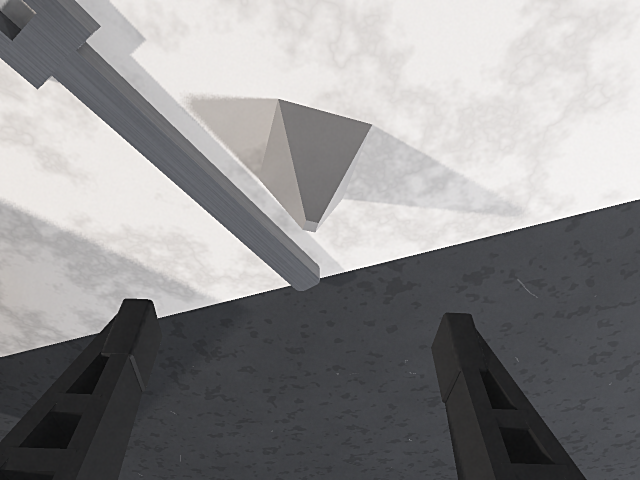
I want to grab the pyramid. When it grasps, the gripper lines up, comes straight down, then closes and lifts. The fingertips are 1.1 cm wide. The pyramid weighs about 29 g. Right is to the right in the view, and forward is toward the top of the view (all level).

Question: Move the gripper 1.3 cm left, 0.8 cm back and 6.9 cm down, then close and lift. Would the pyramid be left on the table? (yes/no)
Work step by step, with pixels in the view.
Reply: Open fingertips: [181, 175] and [359, 184]
Their height above the table: 4.6 cm
Way in: clear.
Between the pads: nothing. They close 0.5 cm to the side of it.
Answer: yes

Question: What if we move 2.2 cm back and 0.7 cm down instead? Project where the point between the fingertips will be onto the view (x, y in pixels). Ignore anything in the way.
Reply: [302, 354]

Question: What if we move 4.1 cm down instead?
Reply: [304, 211]

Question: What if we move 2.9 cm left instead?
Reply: [170, 323]
